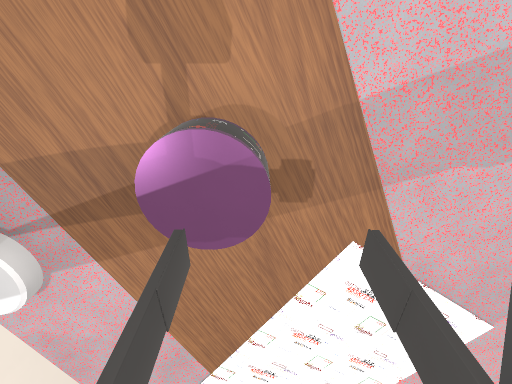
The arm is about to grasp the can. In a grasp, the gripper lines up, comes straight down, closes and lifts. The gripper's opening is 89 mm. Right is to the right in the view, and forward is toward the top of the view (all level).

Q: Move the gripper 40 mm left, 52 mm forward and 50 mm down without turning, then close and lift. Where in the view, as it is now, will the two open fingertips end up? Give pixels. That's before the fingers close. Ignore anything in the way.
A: (130, 122) and (281, 122)

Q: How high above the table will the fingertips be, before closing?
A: 23 mm

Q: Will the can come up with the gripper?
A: No
